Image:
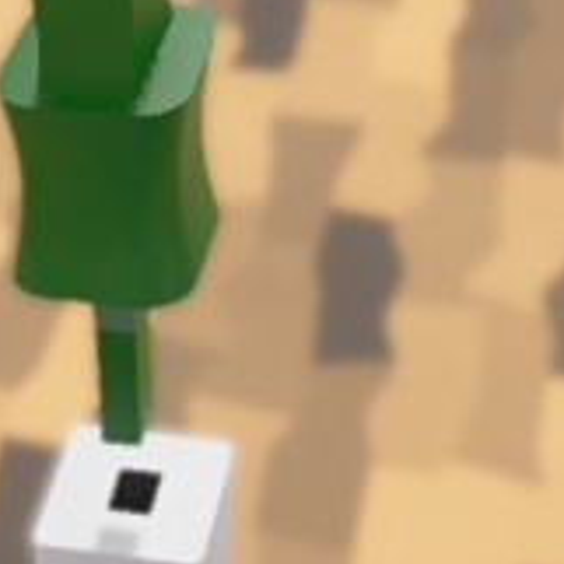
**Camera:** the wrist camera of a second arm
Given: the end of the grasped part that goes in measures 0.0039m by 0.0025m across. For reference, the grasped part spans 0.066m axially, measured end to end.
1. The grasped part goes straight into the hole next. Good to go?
Yes. It's lined up and straight, so guide it straight in.
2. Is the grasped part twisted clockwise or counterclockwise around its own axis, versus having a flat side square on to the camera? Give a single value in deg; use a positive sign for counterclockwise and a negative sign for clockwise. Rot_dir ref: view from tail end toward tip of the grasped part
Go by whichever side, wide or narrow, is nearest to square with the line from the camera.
-15
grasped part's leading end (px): [128, 425]
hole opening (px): [135, 491]
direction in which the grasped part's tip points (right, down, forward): [0.04, 0.77, 0.64]
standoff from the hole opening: 4.8 mm
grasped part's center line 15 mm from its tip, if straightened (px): [125, 208]
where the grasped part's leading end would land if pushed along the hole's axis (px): [129, 488]
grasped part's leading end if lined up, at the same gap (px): [134, 428]
